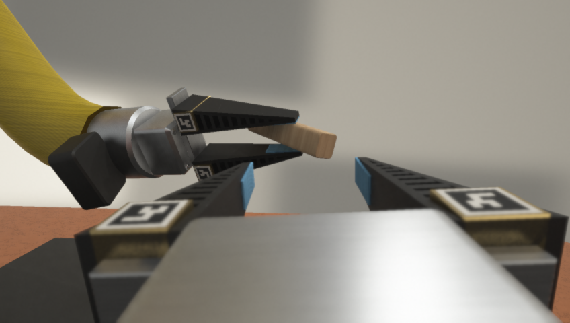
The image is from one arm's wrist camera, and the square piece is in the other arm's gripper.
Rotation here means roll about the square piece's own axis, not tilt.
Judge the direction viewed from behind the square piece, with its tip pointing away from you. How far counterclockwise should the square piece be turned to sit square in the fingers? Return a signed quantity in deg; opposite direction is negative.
-30.3
